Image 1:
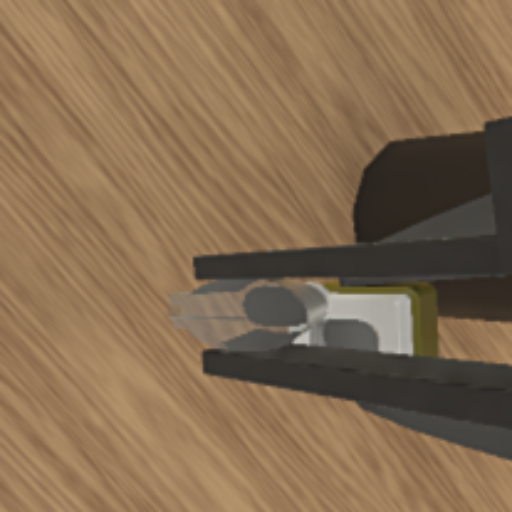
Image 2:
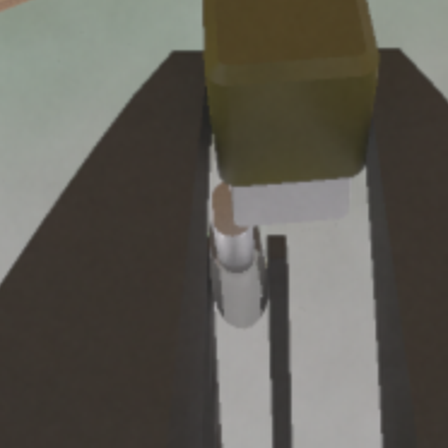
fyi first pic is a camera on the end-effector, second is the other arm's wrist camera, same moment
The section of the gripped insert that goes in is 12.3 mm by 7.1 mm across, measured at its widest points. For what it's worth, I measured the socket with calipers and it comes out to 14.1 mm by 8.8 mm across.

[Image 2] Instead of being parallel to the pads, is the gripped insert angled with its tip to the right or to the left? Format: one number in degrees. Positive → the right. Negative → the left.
-0.3

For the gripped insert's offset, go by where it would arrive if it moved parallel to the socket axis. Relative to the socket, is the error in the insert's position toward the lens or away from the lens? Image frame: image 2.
Away from the lens

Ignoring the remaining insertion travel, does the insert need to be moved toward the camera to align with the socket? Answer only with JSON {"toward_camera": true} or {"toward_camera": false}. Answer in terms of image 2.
{"toward_camera": true}

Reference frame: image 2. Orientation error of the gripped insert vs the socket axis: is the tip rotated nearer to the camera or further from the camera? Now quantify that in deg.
Nearer, 0.1°

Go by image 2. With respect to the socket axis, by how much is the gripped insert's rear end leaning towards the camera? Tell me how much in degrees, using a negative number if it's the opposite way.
-0.1

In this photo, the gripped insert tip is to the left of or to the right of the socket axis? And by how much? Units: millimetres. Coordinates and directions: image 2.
Left, 9.5 mm

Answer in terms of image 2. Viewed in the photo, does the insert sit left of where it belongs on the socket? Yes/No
Yes

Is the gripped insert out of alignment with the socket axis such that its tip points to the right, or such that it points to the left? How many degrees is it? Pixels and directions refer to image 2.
0.0°

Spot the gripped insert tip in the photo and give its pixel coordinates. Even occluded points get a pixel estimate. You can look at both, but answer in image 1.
(299, 300)

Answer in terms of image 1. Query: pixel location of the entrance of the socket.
(342, 340)

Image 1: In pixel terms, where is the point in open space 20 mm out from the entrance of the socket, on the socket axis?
(317, 351)

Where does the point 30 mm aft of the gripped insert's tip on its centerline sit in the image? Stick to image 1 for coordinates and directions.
(250, 313)

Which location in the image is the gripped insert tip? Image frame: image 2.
(231, 208)

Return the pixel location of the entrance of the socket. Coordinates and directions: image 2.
(284, 161)

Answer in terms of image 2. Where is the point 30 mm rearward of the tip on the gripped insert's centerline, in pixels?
(239, 275)

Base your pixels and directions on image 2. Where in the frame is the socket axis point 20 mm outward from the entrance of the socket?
(285, 220)

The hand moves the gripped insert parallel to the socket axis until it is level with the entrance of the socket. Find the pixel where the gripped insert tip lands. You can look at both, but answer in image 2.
(224, 149)

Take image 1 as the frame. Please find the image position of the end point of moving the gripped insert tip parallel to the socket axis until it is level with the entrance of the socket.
(325, 294)
